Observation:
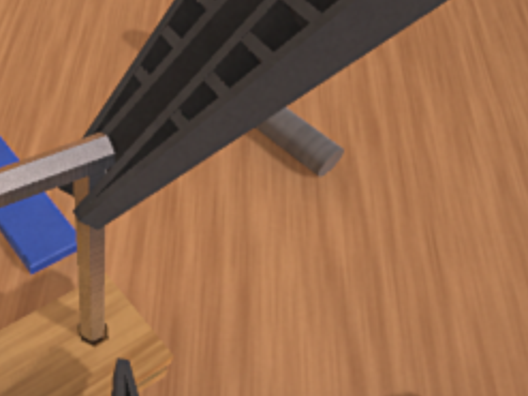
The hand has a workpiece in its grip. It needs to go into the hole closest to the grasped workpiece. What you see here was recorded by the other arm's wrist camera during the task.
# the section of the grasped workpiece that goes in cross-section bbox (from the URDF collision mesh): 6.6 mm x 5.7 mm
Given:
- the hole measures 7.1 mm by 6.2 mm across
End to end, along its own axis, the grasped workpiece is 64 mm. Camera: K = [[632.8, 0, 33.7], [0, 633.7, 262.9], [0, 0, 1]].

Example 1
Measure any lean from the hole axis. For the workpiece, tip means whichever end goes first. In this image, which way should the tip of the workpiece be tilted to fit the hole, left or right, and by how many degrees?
Left, 5 degrees
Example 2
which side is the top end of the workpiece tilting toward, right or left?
left
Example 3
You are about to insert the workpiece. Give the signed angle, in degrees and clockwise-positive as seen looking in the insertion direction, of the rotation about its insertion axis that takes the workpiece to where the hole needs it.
-10°
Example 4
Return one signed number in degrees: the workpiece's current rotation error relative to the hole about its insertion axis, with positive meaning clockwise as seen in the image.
10
